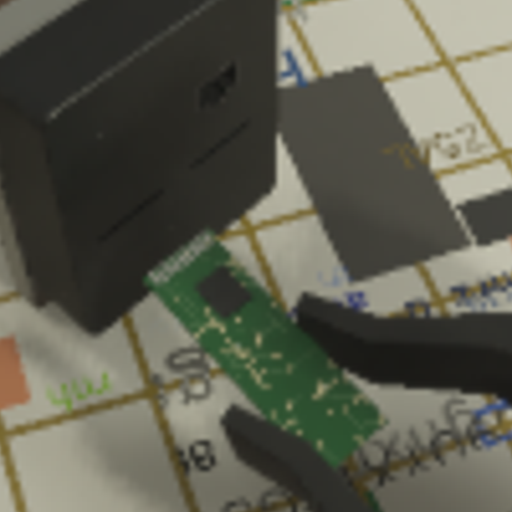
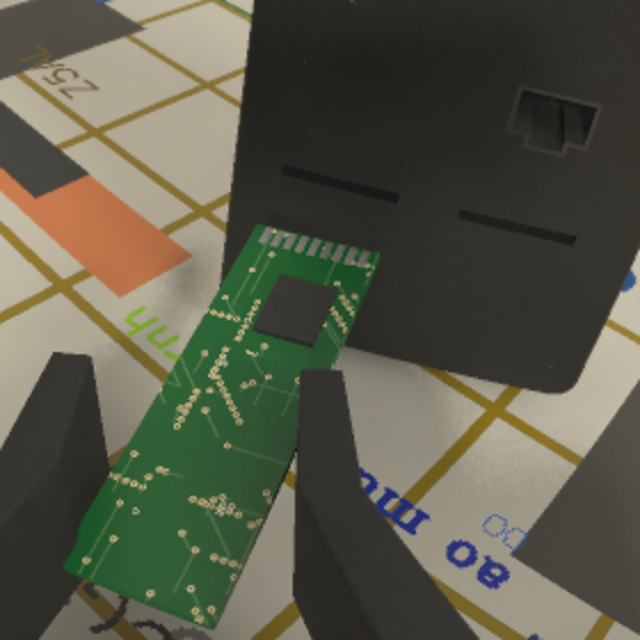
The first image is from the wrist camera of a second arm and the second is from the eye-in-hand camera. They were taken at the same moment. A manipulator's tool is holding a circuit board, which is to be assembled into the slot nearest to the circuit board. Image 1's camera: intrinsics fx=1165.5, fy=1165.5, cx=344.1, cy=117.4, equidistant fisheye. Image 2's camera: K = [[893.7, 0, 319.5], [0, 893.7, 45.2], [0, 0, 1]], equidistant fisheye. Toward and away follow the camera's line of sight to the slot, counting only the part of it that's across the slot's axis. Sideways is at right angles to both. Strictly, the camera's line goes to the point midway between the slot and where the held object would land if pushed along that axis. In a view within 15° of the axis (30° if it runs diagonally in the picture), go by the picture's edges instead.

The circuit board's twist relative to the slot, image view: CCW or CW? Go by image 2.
CCW
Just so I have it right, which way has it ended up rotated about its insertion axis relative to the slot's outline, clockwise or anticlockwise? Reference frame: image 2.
Anticlockwise
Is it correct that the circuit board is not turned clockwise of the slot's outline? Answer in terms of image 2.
Yes
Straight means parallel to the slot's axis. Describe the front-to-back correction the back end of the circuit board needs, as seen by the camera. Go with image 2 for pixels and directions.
Leaning toward the camera
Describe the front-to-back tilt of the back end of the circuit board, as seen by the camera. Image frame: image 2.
Leaning away from the camera
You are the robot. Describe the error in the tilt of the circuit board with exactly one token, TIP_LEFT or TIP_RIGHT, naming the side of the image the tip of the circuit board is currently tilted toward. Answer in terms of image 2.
TIP_RIGHT
